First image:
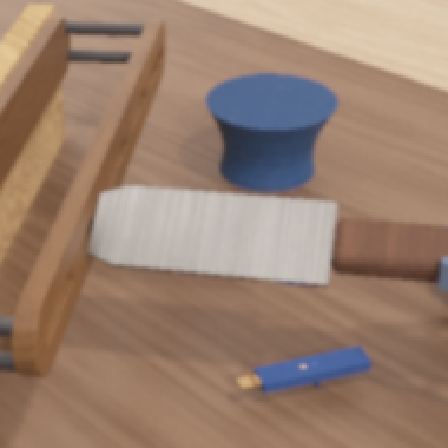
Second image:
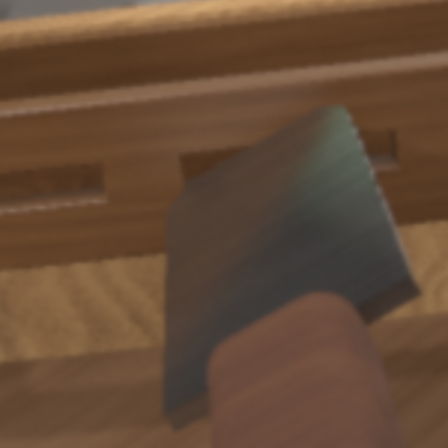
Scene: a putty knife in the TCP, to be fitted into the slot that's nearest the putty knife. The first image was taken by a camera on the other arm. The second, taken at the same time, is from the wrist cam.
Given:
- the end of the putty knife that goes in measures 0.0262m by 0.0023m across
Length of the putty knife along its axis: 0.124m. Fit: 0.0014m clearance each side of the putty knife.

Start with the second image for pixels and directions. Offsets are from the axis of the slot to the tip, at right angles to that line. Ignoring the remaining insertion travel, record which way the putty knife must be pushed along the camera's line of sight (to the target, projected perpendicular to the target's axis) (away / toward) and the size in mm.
Away, 3.9 mm

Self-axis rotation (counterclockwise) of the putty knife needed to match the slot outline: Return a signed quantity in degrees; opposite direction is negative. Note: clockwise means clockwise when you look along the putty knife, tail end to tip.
-26

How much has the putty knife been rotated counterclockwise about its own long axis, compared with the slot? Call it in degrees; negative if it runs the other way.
26

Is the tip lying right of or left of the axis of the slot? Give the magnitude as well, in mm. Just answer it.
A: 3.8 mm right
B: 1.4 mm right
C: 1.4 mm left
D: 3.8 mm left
D

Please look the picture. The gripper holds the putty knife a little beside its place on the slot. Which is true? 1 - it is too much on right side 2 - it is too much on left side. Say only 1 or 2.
2

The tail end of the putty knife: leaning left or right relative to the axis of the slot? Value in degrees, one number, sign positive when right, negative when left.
-2

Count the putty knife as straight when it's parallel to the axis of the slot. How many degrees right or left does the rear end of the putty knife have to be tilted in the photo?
2° right.
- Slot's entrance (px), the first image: (92, 223)
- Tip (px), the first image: (94, 223)
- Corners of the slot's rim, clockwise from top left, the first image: (102, 191), (102, 206), (82, 258), (80, 243)
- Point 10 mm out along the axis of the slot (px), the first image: (125, 226)
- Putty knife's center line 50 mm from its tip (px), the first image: (268, 239)
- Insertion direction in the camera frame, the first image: [-0.98, -0.09, 0.15]
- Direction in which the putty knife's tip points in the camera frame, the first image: [-0.98, -0.12, 0.17]
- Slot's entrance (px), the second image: (290, 161)
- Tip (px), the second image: (255, 147)
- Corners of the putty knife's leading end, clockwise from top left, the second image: (189, 181), (318, 106), (322, 113), (193, 188)
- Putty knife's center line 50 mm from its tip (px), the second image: (279, 286)
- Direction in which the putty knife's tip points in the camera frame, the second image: [0.00, -0.23, 0.97]
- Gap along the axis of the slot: 1.8 mm
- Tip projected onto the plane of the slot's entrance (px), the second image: (254, 144)
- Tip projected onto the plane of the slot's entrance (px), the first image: (88, 223)
